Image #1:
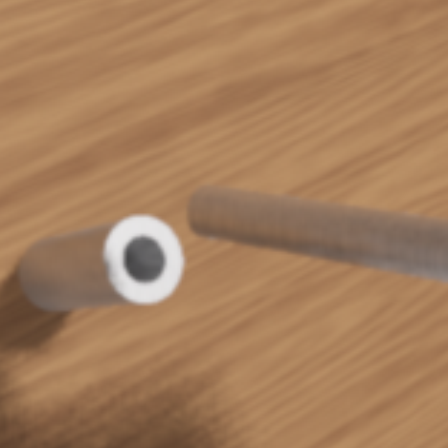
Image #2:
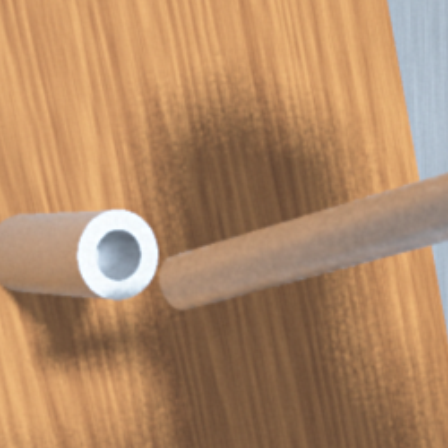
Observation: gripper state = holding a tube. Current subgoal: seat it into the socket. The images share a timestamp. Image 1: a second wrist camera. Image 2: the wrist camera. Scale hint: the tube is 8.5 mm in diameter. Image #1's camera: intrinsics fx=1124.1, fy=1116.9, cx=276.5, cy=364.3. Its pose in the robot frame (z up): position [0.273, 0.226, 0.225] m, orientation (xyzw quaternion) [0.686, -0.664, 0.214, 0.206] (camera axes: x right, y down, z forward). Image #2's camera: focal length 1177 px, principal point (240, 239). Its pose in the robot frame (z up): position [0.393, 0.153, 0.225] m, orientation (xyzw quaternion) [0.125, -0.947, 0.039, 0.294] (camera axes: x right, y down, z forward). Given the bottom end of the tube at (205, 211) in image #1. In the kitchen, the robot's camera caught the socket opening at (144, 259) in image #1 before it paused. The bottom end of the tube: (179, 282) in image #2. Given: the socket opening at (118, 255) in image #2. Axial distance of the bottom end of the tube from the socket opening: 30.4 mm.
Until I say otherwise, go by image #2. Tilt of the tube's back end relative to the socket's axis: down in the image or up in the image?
Up

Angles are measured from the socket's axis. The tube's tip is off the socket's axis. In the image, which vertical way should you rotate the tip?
Up

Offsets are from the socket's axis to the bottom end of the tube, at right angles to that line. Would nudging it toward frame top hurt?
No

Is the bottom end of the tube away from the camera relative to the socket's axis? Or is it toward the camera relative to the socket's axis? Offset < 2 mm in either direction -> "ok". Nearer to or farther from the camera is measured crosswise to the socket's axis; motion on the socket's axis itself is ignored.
Toward

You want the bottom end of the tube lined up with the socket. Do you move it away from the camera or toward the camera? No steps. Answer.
Away

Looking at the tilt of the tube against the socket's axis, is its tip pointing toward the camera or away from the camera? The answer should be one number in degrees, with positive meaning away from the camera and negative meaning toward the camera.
-15.0

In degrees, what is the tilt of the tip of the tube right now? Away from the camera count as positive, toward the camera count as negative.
-15.0°
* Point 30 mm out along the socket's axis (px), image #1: (231, 245)
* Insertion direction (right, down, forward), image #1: [-0.57, 0.00, 0.82]
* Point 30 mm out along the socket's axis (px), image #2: (211, 257)
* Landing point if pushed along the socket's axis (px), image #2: (87, 277)
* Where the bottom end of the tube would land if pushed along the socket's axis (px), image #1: (118, 230)

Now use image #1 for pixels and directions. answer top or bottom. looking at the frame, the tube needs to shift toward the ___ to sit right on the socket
bottom

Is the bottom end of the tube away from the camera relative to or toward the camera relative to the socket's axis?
Toward

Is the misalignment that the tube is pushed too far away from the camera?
No

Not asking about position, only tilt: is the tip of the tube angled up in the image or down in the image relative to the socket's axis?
Up

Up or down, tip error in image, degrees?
Up 15.3°
